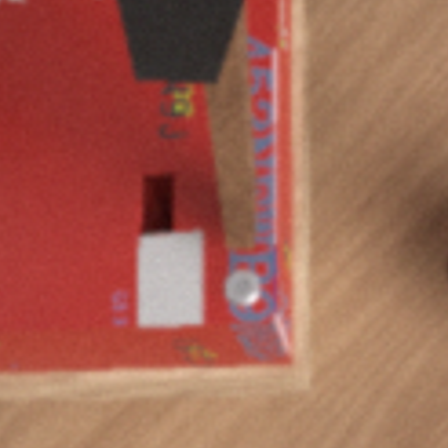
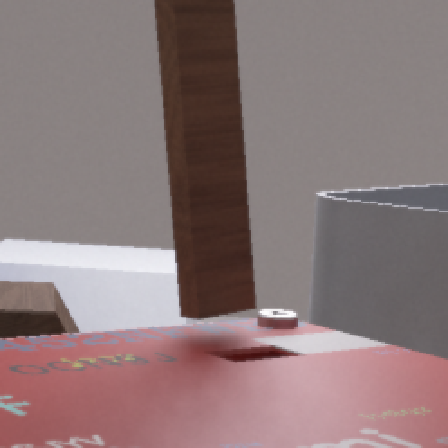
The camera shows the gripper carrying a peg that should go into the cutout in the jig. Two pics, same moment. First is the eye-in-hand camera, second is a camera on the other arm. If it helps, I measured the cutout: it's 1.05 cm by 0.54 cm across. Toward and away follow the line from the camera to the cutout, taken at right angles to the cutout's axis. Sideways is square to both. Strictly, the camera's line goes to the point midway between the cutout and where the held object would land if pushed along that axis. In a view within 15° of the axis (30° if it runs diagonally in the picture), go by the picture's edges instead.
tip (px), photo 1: (242, 222)
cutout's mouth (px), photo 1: (156, 202)
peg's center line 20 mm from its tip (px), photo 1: (236, 161)
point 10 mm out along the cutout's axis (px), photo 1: (143, 180)
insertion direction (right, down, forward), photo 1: [0.26, 0.16, 0.95]
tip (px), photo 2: (218, 312)
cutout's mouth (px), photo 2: (255, 353)
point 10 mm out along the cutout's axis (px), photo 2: (260, 274)
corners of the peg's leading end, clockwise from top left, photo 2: (180, 316), (236, 305), (256, 308), (198, 319)
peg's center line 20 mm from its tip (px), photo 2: (207, 164)
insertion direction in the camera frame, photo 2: [-0.06, 0.98, 0.19]
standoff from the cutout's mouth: 2.4 mm
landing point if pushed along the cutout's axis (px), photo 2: (217, 330)
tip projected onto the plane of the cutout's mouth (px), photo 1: (244, 227)
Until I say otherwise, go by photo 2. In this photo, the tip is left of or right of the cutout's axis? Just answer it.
left
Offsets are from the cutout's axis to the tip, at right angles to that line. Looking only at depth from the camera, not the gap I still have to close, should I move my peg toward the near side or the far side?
Toward the near side.
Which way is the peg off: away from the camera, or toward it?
away
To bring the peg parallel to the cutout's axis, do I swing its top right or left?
right
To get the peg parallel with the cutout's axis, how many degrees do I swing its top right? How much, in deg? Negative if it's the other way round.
7.4
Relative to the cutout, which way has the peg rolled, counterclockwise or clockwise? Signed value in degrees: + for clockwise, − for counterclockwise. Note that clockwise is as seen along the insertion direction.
1.9
